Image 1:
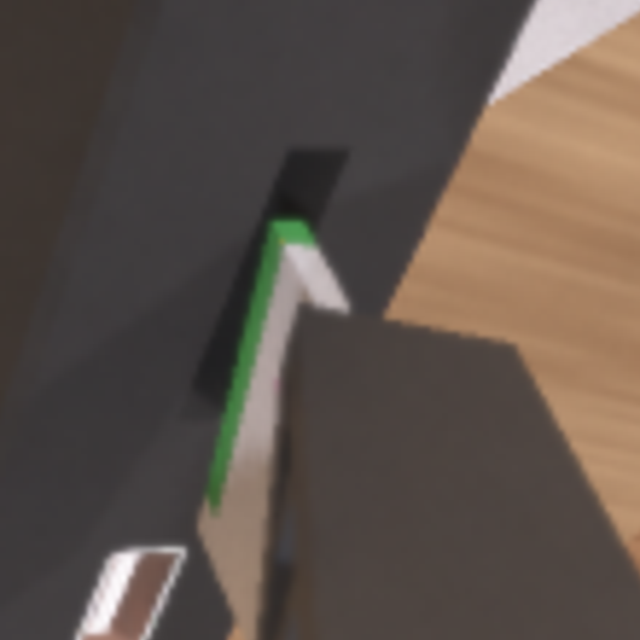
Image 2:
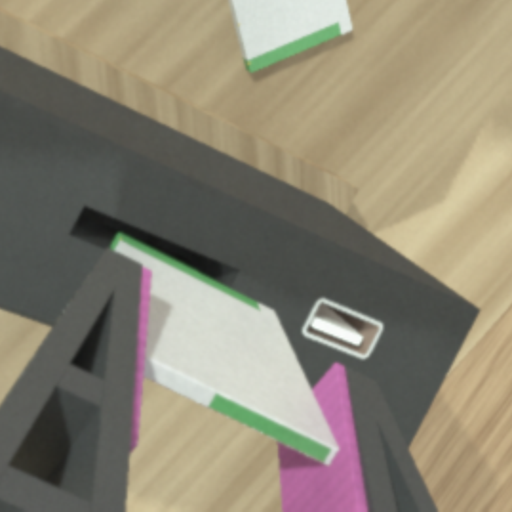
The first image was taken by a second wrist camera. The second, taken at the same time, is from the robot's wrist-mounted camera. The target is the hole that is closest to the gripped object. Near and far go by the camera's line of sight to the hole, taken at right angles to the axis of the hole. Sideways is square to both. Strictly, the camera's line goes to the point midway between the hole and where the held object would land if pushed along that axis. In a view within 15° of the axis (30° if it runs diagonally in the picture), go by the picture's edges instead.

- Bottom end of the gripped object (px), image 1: (247, 379)
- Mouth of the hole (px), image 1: (259, 292)
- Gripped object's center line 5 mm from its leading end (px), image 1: (269, 425)
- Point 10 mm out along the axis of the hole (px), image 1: (308, 413)
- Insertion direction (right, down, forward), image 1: [-0.32, -0.82, 0.48]
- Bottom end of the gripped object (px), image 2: (193, 278)
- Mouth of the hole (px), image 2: (157, 253)
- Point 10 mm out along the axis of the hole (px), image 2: (187, 286)
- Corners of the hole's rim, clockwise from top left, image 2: (84, 205), (240, 270), (225, 297), (68, 234)
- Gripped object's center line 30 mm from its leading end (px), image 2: (233, 400)
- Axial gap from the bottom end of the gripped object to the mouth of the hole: 3.4 mm
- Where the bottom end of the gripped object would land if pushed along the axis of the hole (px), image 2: (183, 267)
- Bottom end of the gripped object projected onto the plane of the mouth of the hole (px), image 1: (232, 339)
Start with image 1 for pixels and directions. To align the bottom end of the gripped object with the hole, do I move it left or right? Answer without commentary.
Right
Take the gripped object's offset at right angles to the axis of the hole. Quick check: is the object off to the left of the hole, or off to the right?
It's off to the left.
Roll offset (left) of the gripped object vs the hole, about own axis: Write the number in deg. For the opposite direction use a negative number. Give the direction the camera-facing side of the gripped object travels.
0
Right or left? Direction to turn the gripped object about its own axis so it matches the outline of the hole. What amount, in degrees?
0°
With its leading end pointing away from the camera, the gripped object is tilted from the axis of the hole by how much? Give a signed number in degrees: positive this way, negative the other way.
16
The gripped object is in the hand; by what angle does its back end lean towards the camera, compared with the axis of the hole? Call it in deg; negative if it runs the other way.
16
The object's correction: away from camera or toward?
Toward the camera.
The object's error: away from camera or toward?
Away from the camera.
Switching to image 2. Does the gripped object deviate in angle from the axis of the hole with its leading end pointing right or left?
Right
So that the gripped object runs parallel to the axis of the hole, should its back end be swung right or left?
Right
